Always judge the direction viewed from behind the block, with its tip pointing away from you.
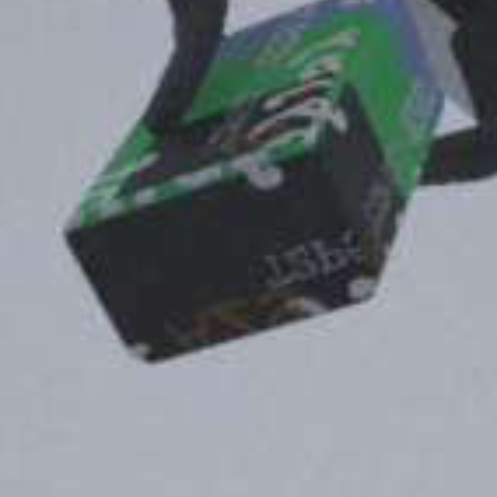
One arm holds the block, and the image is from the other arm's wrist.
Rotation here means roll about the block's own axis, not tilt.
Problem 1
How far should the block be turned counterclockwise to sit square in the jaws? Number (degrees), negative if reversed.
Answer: -25
